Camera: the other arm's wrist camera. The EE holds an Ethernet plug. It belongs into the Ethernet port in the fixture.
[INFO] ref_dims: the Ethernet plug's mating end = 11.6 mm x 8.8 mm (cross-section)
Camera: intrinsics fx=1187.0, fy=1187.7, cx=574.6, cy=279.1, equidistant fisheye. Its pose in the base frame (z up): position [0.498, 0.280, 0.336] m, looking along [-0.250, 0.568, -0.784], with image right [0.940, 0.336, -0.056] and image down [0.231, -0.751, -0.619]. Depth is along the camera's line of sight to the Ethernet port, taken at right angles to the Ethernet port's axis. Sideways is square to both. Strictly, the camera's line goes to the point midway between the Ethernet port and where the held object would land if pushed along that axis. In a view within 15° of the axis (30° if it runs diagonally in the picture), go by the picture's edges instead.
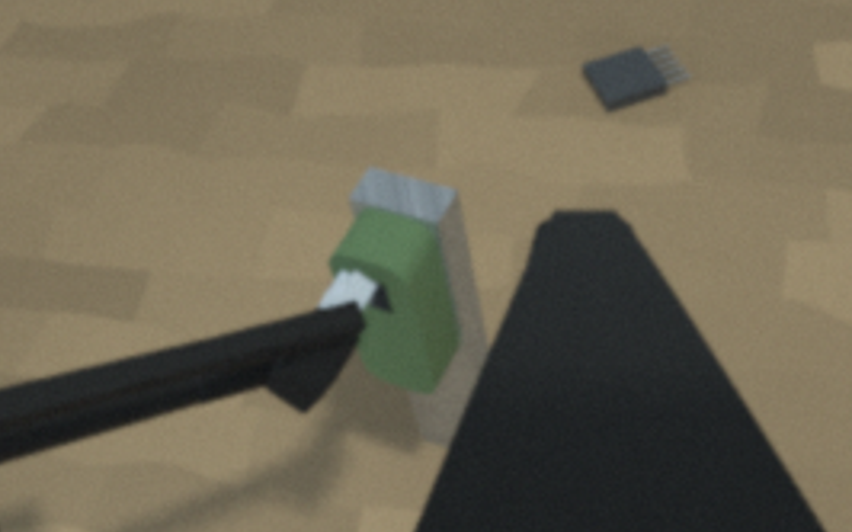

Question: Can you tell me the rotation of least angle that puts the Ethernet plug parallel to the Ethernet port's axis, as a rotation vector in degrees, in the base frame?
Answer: [0, 0, 0]
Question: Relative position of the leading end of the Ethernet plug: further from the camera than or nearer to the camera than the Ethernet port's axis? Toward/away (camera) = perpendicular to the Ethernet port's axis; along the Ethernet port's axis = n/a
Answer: nearer
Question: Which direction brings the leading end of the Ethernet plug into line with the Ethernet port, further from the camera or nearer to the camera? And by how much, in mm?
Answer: further, 5.3 mm
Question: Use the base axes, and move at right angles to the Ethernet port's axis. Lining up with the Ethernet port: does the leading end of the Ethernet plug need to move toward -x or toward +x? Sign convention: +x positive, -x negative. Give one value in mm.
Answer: 2.1
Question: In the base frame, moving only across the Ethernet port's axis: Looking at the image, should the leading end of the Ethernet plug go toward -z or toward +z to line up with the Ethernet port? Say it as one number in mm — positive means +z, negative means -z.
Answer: -7.2
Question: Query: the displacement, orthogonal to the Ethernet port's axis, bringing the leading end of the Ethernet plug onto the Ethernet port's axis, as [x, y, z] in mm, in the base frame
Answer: [2.1, -0.1, -7.2]
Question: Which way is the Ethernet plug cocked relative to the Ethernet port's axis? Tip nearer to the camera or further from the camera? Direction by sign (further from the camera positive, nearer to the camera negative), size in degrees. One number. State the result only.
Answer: 0
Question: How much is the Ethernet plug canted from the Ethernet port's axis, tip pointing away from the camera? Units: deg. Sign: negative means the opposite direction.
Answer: 0
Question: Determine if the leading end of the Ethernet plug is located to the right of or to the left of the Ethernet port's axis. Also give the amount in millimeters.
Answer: left, 5.4 mm
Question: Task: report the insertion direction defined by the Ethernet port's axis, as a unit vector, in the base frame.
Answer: [0.04, 1.00, 0.00]
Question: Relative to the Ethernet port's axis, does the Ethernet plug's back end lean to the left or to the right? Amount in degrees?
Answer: 0°
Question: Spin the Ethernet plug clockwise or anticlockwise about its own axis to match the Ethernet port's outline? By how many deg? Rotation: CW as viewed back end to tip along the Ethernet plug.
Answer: Unclear from this view: somewhere between 20° anticlockwise and 53° anticlockwise. I'd look again from closer, or from another side.
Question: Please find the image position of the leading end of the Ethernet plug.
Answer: (358, 285)
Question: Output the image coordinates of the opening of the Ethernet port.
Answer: (377, 296)
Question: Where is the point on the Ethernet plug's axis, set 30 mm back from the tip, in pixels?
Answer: (299, 381)
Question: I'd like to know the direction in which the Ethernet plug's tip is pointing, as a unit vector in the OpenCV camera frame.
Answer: [0.37, -0.74, 0.56]
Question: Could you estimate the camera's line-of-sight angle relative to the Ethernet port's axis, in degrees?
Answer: 61°
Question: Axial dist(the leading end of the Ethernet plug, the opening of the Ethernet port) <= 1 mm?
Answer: no
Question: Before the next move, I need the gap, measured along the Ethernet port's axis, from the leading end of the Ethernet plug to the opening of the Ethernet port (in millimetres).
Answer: 3.2 mm
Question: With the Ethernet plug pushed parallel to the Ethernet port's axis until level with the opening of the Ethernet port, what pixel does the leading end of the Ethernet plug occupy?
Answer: (364, 275)
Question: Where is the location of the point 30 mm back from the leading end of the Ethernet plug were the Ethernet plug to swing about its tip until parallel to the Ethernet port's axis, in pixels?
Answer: (299, 381)
